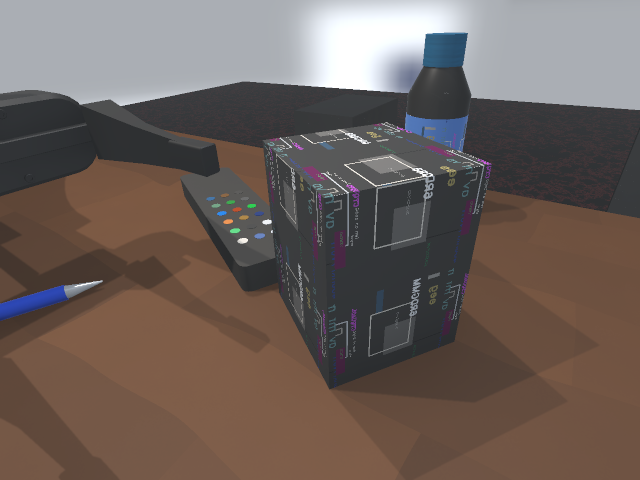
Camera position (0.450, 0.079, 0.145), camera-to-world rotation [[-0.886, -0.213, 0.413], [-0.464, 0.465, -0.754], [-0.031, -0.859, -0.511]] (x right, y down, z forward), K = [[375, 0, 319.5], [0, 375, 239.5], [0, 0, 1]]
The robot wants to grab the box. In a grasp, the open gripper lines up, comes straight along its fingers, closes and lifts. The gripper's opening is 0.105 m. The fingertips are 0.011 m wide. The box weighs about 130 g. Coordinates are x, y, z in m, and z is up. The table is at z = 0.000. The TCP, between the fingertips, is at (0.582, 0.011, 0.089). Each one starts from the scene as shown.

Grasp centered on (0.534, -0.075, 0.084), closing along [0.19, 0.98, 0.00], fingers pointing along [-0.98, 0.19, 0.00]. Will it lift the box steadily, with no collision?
No

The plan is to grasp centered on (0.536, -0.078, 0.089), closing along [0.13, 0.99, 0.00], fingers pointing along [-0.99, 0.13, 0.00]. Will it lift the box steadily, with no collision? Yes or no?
No
